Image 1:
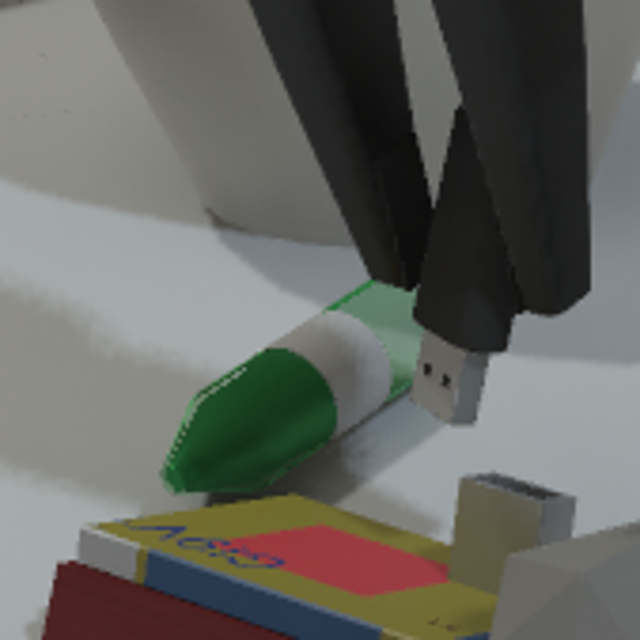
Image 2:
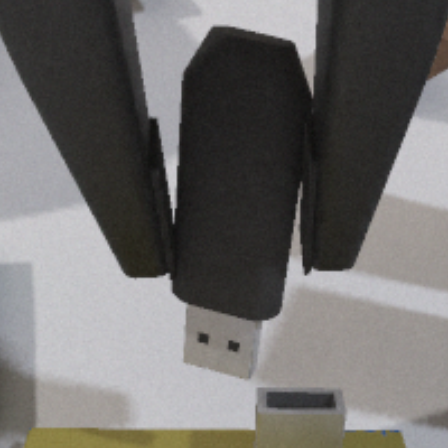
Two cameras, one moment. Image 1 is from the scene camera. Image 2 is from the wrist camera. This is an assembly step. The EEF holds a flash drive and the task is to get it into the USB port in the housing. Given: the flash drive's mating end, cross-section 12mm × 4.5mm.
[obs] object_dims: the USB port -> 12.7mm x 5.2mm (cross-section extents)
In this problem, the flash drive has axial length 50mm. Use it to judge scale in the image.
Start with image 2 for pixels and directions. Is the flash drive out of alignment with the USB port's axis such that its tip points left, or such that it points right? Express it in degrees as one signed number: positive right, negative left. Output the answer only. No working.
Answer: -5

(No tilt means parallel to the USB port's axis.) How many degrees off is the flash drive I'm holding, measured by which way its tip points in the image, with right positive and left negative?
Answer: -5°

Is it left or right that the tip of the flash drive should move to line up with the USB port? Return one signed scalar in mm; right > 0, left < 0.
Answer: 14.6

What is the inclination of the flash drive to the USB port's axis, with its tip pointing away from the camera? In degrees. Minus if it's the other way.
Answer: -1

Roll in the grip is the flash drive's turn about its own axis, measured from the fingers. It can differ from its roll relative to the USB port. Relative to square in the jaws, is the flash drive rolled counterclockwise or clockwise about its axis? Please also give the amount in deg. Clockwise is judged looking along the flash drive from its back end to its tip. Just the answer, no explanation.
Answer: Clockwise, 19 deg

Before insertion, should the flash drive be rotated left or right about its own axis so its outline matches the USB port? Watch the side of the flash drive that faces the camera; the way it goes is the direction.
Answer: Right

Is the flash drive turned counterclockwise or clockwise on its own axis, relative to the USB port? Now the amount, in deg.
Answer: Clockwise, 19 deg
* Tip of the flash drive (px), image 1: x=441, y=413
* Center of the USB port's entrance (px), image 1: x=518, y=487
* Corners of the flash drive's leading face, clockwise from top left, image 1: x=408, y=399, x=433, y=400, x=475, y=427, x=449, y=426
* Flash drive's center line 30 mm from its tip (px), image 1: x=484, y=217
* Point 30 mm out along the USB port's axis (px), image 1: x=544, y=287
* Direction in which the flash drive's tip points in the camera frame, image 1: [-0.24, 0.92, 0.32]
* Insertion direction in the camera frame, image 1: [-0.15, 0.95, 0.29]
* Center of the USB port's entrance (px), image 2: x=300, y=400
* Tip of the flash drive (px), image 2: x=219, y=366
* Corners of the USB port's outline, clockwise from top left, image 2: x=265, y=392, x=333, y=393, x=336, y=409, x=266, y=408
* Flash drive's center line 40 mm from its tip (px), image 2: x=245, y=115
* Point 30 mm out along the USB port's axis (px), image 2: x=313, y=239
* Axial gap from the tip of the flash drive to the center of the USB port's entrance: 7.8 mm
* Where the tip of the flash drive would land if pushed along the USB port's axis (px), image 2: x=219, y=404
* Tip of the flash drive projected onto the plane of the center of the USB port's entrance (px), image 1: x=435, y=464
